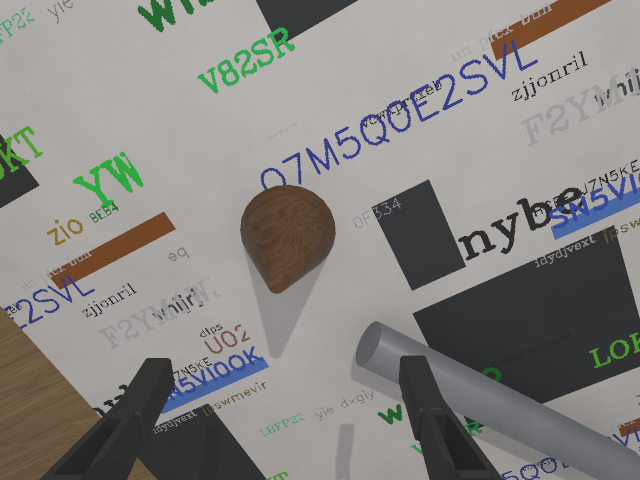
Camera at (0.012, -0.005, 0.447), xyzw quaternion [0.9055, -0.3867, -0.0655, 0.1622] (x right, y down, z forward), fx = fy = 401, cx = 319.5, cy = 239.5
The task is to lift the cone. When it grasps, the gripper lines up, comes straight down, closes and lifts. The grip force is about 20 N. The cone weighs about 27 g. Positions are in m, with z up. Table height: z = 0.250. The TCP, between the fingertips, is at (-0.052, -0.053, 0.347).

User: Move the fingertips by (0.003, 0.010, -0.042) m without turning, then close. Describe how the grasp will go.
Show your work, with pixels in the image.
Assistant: Open fingertips: (193, 283) and (366, 281)
Their height above the table: 0.055 m
Way in: clear.
The fingers overlap it by 0.008 m from their tips.
Width at the pads: 0.010 m
Once gripped, the pads press on it about 20° from head-on.
Weight: about 27 g
Center of mass: (285, 243), 0.002 m horizontally from the middle of where it's gripped
The pads can hold that.
Answer: It's held firmly, and lifts cleanly.
